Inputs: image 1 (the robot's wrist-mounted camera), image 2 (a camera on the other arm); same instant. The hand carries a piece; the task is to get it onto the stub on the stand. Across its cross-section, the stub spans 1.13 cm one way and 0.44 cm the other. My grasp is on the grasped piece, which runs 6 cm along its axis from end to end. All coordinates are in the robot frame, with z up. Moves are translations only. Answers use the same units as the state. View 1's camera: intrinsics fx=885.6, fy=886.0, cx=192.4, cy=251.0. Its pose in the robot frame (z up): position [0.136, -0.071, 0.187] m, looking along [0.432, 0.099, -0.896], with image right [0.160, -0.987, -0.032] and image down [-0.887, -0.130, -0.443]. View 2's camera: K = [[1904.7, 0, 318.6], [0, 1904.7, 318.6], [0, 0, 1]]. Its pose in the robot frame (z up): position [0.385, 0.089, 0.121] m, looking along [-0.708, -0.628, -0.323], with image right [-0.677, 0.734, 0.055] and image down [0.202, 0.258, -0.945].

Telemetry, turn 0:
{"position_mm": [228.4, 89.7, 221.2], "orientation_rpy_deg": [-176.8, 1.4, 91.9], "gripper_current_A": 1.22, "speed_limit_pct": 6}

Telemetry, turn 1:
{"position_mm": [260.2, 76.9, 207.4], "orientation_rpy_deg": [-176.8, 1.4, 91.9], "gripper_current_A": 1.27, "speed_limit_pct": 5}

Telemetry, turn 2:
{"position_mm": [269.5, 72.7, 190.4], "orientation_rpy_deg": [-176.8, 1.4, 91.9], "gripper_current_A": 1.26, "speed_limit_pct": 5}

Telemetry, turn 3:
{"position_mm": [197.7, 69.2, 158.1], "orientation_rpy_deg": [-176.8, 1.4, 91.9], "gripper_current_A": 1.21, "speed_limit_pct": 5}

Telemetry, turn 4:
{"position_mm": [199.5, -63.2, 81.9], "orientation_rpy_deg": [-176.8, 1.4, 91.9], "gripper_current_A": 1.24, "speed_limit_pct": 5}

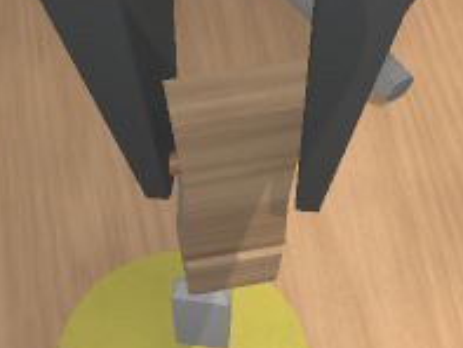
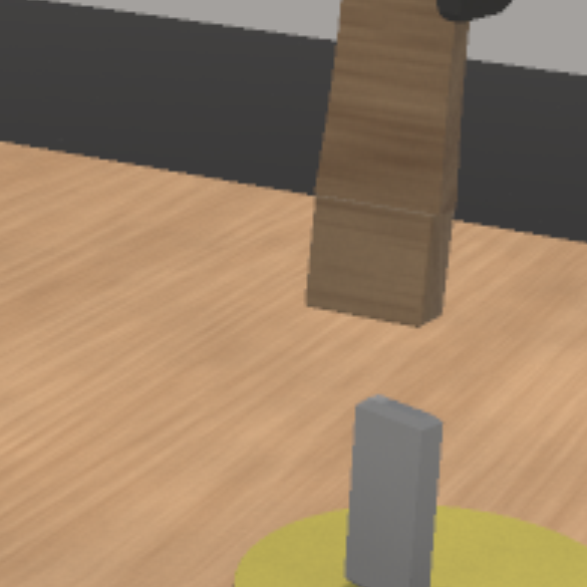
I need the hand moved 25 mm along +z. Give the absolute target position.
[199.5, -63.2, 106.9]

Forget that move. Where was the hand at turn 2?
[269.5, 72.7, 190.4]

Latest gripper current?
1.24 A
